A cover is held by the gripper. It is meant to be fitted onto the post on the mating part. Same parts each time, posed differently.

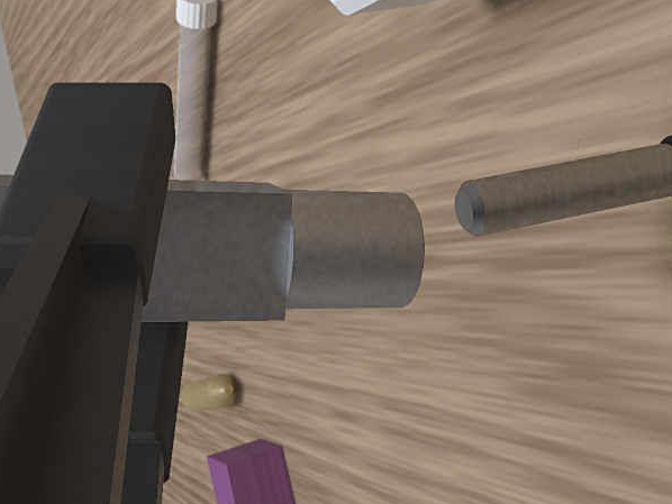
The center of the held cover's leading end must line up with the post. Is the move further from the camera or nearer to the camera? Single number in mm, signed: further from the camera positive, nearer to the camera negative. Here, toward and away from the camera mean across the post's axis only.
+2
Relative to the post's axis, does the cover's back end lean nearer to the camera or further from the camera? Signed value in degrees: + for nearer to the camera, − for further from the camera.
+2
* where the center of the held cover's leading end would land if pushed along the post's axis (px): (475, 234)

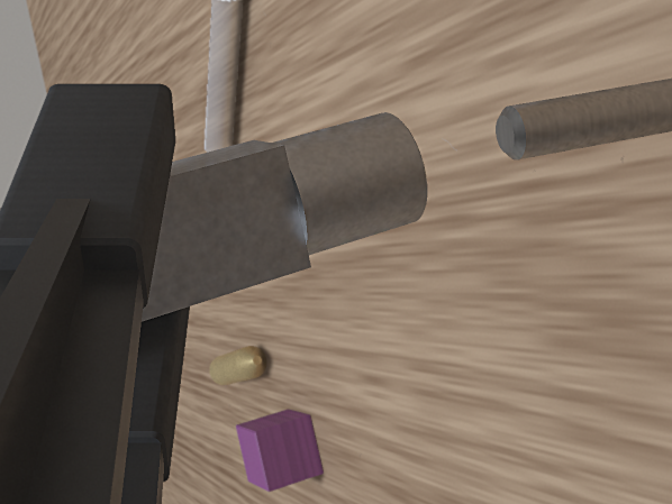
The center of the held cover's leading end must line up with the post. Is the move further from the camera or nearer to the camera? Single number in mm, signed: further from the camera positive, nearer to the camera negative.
+5
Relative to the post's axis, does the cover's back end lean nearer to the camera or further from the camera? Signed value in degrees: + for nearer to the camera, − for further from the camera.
+5
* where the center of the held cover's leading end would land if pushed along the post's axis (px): (522, 144)

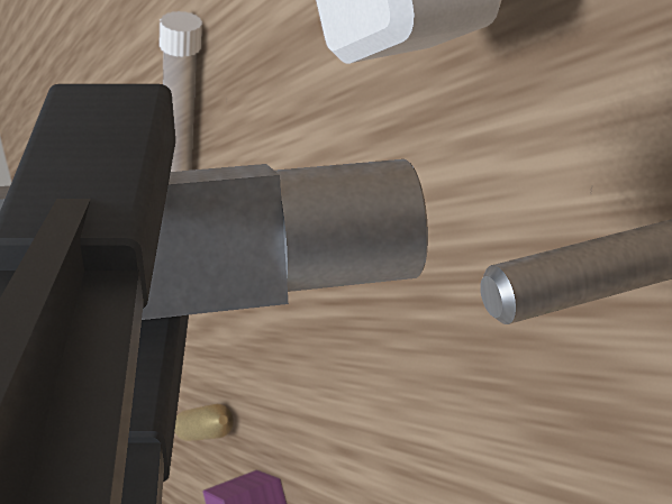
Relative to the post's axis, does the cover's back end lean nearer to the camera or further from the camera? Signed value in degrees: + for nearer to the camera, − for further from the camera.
-7
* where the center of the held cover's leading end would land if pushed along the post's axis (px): (467, 205)

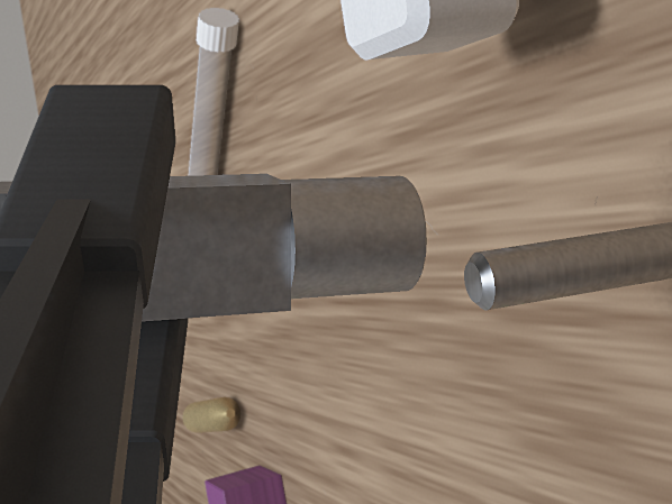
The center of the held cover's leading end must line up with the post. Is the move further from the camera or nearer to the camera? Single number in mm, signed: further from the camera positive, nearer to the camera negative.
0
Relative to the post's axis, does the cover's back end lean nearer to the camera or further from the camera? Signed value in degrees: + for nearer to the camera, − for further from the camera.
+2
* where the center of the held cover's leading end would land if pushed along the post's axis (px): (463, 224)

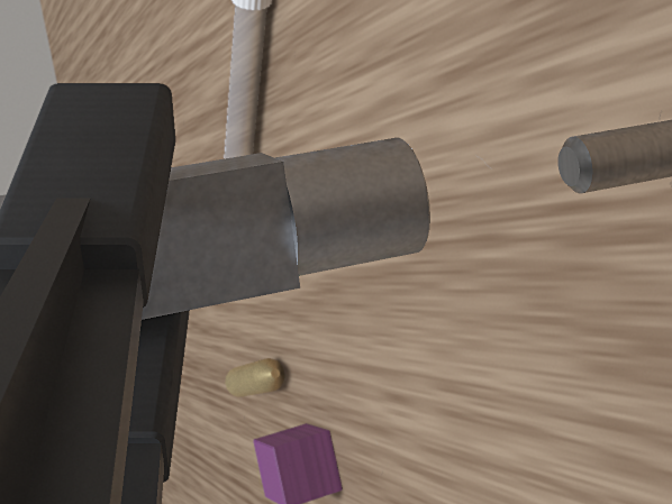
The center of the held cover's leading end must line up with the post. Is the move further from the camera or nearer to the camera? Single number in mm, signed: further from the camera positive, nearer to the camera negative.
0
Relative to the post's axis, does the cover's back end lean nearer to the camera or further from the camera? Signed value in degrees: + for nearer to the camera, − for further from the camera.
0
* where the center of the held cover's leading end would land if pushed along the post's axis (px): (568, 166)

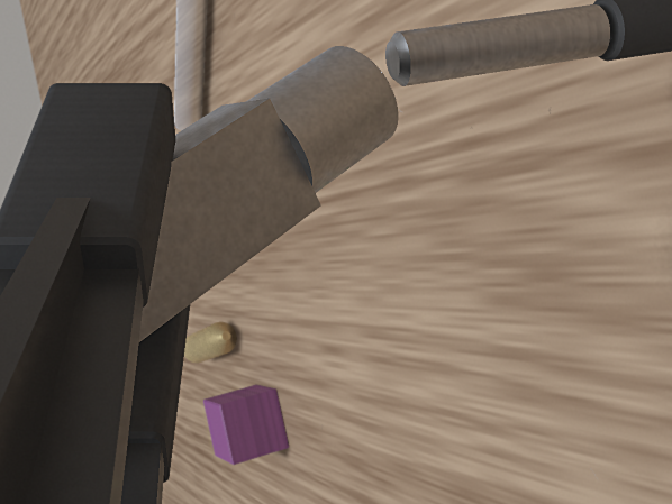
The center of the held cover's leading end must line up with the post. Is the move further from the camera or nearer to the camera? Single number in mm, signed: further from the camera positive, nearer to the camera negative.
+2
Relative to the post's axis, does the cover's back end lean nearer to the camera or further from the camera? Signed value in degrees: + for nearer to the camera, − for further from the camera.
+21
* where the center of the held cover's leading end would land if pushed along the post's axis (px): (400, 87)

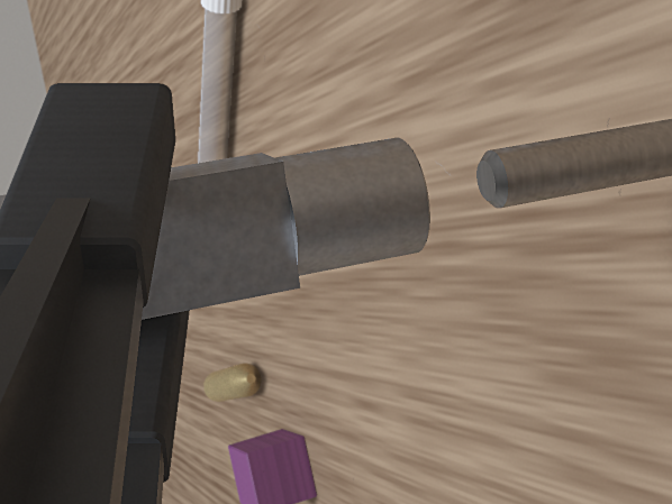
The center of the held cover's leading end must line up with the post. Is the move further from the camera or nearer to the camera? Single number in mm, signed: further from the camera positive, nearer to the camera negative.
0
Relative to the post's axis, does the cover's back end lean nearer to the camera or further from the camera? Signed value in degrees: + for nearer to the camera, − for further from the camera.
0
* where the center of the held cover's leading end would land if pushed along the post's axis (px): (485, 180)

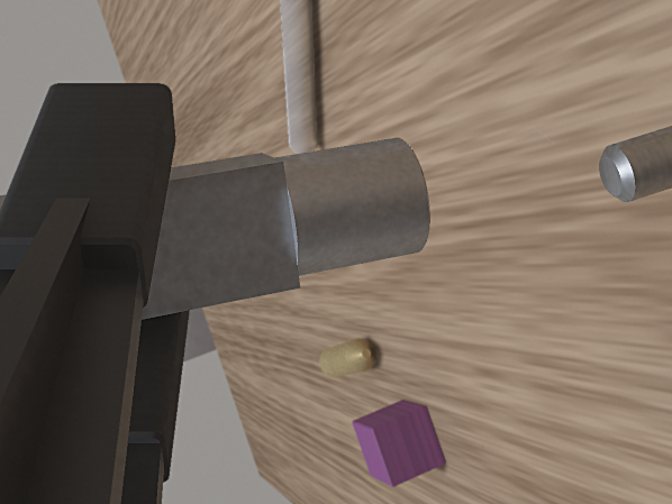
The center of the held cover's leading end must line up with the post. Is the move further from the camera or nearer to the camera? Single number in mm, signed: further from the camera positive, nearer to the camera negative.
-2
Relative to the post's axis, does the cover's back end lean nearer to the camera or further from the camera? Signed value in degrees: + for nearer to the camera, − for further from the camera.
+6
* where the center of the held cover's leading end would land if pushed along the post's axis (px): (589, 138)
